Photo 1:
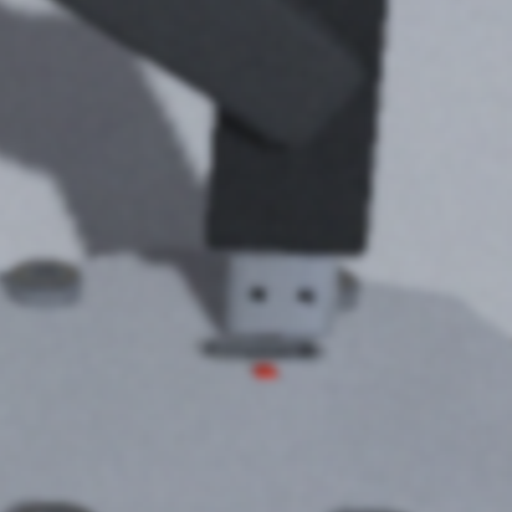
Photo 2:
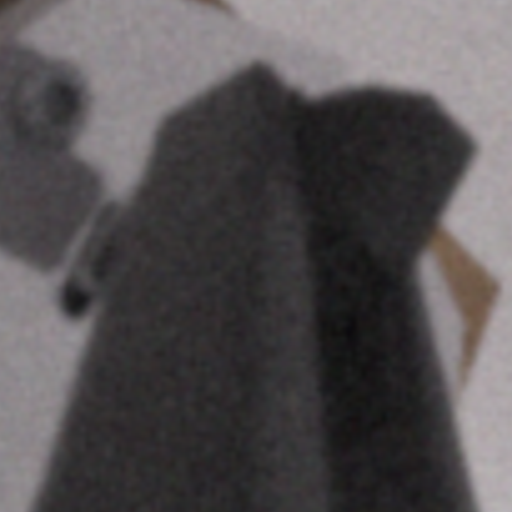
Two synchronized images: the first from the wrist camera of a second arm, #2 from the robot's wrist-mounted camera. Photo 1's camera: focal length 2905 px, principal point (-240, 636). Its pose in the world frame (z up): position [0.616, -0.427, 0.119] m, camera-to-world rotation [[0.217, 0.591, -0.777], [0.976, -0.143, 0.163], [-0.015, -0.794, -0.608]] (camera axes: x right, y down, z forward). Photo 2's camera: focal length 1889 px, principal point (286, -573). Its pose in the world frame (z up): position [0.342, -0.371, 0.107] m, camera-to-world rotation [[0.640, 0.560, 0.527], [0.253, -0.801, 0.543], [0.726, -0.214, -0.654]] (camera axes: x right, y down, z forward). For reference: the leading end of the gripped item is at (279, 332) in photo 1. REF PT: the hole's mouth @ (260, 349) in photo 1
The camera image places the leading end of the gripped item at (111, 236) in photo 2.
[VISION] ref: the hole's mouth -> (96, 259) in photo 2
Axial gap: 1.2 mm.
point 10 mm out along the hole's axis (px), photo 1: (270, 229)
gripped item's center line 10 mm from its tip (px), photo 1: (288, 206)
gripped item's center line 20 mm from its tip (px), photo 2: (271, 209)
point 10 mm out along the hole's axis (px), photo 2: (184, 259)
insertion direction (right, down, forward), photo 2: [-0.66, 0.30, 0.69]
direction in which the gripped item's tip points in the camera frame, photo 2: [-0.57, 0.40, 0.72]
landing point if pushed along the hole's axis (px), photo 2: (101, 236)
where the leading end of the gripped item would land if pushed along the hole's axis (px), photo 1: (277, 346)
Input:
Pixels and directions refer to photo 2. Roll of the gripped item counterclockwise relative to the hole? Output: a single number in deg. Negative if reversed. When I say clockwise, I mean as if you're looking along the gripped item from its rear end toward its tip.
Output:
-6
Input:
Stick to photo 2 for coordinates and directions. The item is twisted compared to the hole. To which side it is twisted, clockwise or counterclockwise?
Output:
Clockwise
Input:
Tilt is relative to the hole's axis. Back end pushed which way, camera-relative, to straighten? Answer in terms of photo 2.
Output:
Away from the camera.
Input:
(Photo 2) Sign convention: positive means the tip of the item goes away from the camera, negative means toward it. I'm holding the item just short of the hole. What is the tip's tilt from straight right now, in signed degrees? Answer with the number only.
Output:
6
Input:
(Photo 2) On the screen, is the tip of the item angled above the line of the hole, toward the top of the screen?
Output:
No
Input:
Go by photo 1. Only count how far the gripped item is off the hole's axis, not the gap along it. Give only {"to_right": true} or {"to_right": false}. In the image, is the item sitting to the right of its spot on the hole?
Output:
{"to_right": true}
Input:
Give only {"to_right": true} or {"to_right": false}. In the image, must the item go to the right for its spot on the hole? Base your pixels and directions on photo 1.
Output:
{"to_right": false}
